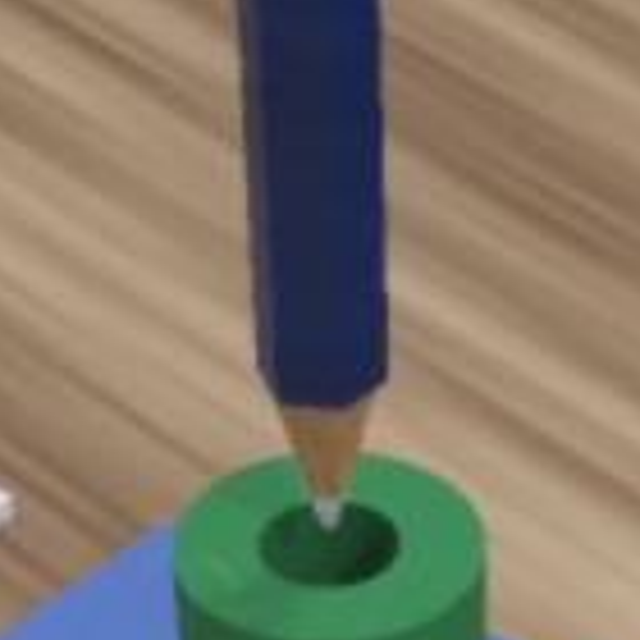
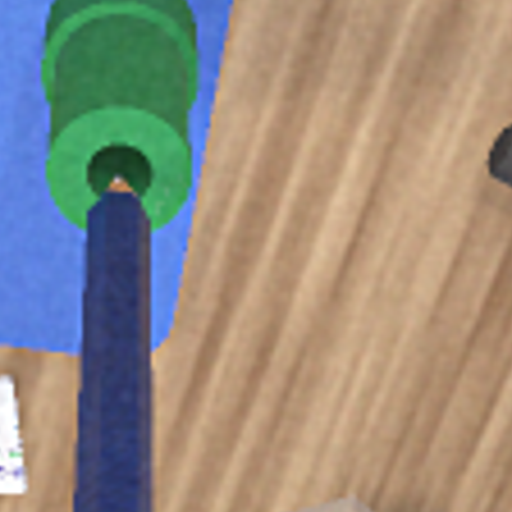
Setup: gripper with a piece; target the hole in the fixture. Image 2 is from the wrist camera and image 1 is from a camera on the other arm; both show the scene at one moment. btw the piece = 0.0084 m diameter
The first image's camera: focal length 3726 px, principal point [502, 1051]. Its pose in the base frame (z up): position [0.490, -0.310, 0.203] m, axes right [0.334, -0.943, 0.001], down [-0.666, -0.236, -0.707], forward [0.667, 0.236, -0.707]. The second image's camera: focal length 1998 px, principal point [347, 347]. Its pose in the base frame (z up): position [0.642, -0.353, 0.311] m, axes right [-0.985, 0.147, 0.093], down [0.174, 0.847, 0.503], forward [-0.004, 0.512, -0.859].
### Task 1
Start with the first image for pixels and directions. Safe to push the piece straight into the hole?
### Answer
Yes. It's lined up and straight, so push it straight in.
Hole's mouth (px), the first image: [328, 543]
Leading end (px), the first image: [328, 523]
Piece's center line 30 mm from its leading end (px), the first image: [312, 107]
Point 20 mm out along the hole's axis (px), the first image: [318, 277]
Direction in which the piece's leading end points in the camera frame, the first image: [0.00, 0.71, 0.71]
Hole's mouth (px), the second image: [119, 174]
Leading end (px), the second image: [119, 179]
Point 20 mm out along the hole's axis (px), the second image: [118, 240]
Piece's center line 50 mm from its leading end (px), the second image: [116, 363]
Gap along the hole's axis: 0.002 m
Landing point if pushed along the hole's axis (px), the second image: [119, 174]
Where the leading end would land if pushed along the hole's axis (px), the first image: [329, 543]
